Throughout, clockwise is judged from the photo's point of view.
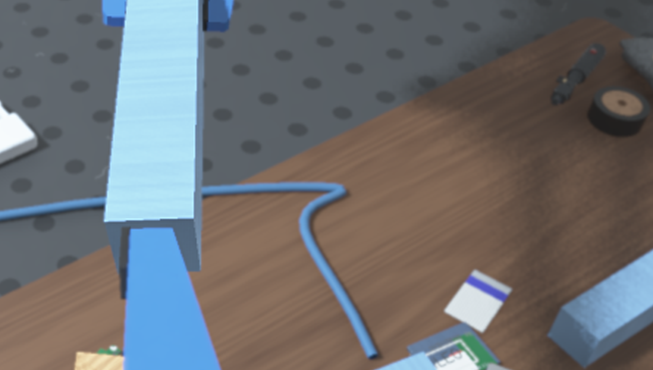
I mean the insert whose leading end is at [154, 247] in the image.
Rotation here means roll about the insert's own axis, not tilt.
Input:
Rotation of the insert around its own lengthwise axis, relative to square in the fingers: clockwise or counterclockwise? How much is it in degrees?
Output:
counterclockwise, 8.4 deg
